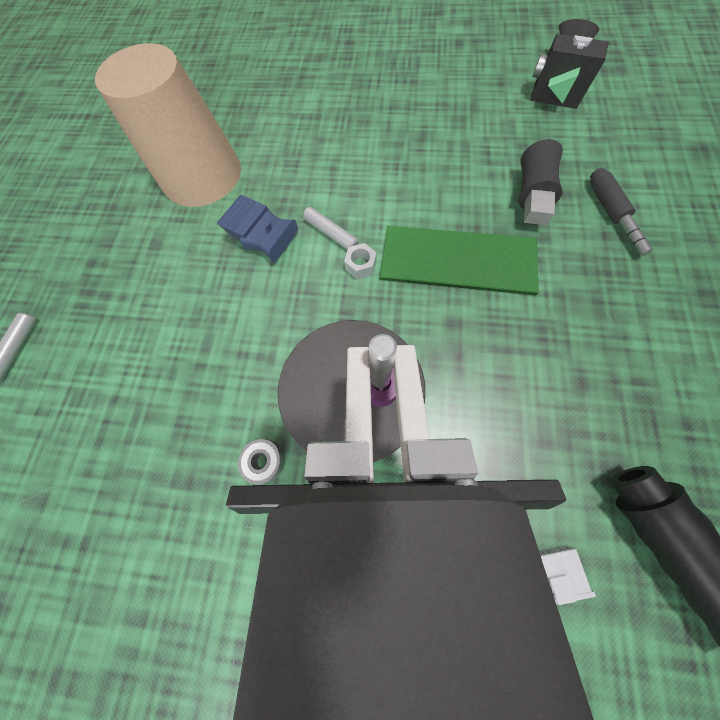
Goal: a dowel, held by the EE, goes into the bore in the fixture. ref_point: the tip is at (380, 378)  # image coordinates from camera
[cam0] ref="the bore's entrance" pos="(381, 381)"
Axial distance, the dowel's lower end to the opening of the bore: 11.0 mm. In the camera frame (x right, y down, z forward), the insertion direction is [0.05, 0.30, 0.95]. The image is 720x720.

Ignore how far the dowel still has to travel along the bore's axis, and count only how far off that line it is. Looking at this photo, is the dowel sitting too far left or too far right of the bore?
It's sitting too far left.
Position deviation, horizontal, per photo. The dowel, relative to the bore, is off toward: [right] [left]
Left
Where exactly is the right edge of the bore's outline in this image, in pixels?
(391, 381)
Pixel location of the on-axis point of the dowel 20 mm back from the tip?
(381, 367)
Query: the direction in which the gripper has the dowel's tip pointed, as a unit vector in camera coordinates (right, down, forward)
[0.05, 0.30, 0.95]
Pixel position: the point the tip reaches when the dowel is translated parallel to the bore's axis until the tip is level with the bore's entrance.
(379, 383)
